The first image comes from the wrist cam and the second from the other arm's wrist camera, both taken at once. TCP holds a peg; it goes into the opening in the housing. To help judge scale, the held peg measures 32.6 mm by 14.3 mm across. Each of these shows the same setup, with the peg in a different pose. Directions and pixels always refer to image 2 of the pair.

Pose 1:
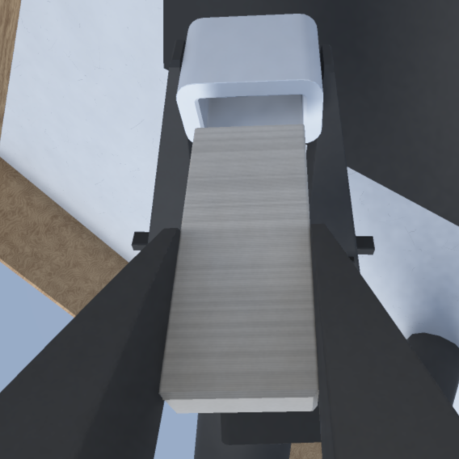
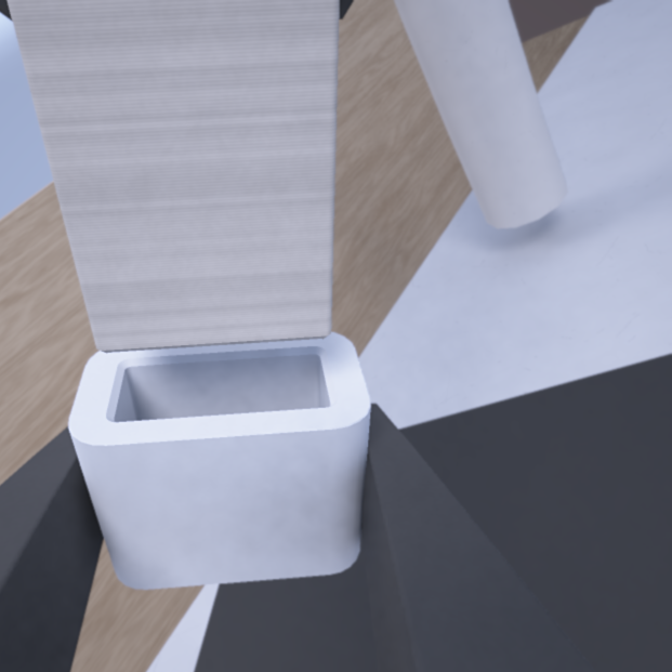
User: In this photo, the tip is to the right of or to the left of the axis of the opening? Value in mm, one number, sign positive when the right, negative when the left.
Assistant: 0.0
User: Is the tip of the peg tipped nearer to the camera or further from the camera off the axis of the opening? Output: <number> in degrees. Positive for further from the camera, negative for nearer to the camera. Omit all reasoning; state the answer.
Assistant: 0
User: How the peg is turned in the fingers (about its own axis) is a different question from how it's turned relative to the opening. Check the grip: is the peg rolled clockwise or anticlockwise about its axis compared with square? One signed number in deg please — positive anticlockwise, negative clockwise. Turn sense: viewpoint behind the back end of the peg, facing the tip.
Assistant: 0
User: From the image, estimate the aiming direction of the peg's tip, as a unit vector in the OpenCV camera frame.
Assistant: [0.03, 0.79, 0.61]
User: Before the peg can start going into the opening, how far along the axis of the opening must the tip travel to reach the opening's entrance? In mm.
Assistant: 10.8 mm

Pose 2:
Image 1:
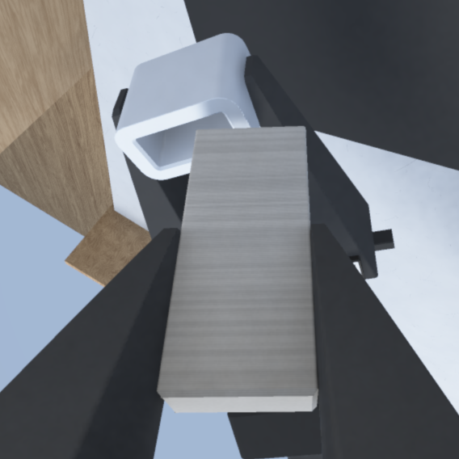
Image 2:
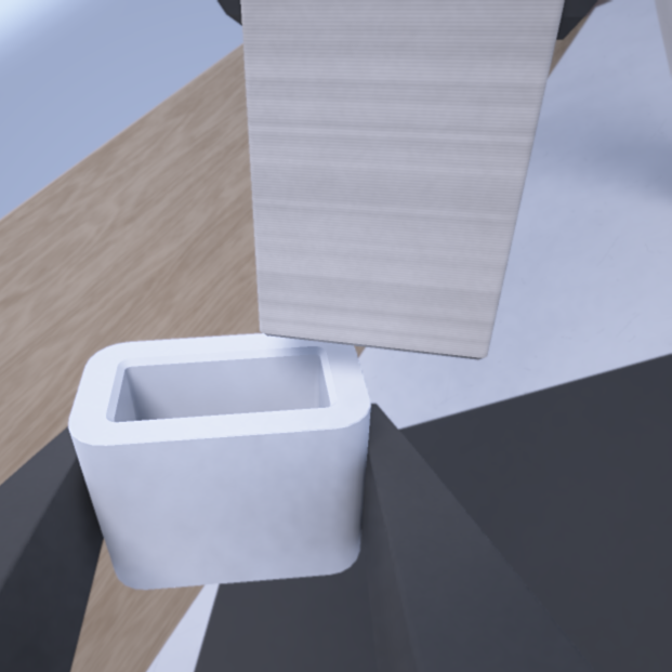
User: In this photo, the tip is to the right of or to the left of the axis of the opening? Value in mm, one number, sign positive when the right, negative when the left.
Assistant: 23.8
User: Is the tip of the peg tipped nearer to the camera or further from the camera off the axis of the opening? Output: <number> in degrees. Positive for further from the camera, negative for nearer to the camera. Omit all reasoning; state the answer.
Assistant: 0
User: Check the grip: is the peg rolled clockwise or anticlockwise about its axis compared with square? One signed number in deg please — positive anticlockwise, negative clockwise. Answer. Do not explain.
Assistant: 0
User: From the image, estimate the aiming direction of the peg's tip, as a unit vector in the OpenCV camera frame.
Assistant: [0.03, 0.79, 0.61]
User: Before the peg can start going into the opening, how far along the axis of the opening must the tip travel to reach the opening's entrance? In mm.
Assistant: 8.5 mm
